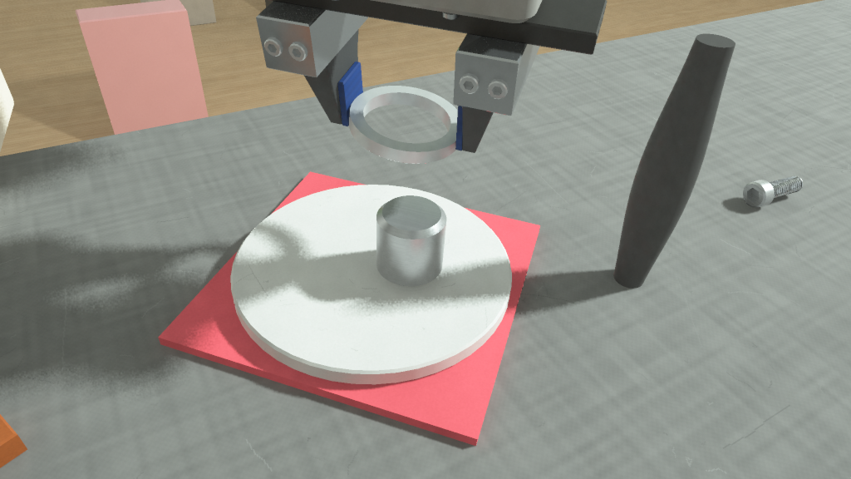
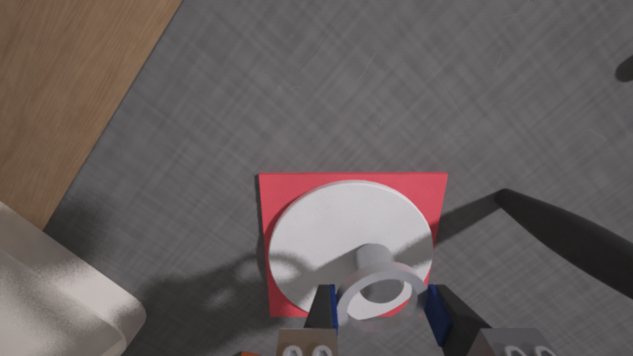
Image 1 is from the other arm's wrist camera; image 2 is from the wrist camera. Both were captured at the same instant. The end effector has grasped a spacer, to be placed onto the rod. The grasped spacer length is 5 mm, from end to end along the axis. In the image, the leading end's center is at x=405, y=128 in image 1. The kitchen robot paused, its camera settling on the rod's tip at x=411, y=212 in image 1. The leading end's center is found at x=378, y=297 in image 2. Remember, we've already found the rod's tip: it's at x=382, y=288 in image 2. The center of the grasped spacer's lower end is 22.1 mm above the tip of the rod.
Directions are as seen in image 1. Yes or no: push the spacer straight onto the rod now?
No. Tilt the spacer's rear end 6° left and 6° away from the camera, pivoting on its leading end. Move the spacer 3.3 mm right and 18.7 mm toward the camera. Then slide it straight on.
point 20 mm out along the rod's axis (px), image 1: x=414, y=162
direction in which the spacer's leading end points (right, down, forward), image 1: [-0.16, 0.70, 0.70]
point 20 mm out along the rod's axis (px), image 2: x=393, y=321
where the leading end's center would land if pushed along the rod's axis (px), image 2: x=367, y=263
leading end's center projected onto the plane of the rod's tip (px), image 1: x=403, y=182
